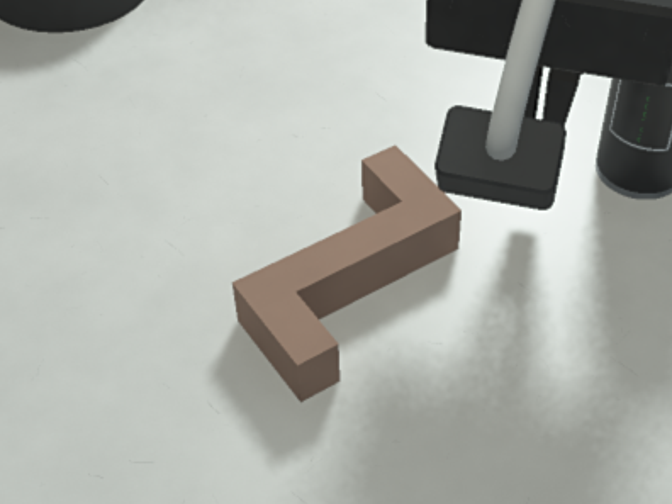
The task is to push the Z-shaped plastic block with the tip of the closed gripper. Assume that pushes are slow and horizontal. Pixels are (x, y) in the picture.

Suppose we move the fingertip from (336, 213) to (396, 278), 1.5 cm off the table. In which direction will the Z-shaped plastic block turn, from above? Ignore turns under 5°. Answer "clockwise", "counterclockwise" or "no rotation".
clockwise
